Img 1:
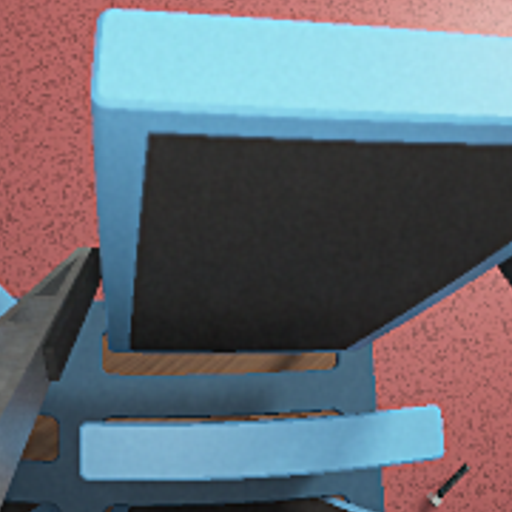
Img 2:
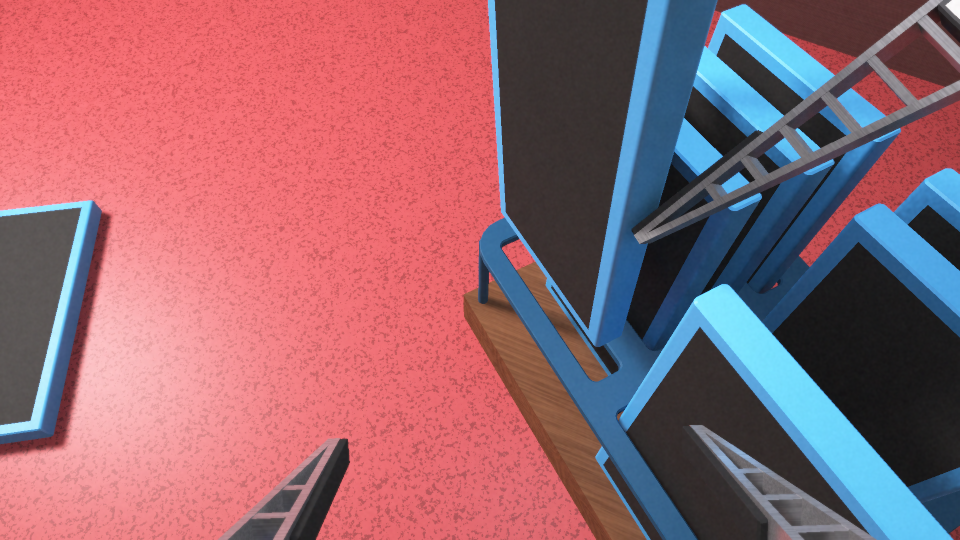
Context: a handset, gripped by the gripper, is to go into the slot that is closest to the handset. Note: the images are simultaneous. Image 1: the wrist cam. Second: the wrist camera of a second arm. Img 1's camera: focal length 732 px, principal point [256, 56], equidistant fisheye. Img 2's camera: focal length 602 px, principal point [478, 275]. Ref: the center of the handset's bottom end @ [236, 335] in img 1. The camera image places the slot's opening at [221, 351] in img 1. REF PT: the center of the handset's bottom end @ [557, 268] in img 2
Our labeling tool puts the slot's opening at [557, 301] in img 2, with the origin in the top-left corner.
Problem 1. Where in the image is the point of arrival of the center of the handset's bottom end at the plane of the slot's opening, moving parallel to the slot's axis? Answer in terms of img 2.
[550, 300]
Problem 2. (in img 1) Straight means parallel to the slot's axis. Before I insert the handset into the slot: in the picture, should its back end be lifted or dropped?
Dropped
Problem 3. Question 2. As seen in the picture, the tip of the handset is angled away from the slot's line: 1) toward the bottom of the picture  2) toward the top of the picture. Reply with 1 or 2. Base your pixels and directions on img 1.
1
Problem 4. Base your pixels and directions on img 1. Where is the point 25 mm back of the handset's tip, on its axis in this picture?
[252, 315]
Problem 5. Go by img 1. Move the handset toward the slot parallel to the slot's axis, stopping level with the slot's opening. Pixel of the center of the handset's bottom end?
[227, 344]
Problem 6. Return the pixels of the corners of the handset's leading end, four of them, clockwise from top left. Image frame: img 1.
[110, 314], [354, 315], [357, 349], [110, 350]
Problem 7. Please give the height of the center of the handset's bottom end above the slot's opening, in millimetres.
23.4
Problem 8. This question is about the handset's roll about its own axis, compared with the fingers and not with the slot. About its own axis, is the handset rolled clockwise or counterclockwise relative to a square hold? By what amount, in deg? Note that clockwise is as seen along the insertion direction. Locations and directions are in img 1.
1° counterclockwise
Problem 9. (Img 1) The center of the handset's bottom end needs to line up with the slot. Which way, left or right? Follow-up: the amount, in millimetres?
1.9 mm left
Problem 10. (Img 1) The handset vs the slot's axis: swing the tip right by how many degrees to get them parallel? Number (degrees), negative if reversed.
+2
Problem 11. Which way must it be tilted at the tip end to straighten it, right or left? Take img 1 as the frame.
right
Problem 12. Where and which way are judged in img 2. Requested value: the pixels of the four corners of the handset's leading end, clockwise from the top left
[501, 211], [523, 201], [621, 334], [596, 347]
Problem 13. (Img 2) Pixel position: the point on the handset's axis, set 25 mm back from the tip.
[560, 227]
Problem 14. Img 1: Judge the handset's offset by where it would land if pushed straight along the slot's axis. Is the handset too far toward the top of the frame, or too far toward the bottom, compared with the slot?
Too far toward the top
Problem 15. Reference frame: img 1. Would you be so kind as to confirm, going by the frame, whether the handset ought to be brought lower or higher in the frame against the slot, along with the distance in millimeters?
Lower, 2.4 mm
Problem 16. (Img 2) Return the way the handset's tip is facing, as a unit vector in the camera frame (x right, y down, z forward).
[0.07, 0.53, 0.84]
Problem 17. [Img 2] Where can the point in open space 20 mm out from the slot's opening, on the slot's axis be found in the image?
[564, 275]
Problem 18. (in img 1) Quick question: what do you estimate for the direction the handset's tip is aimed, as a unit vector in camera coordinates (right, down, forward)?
[-0.17, 0.53, 0.83]
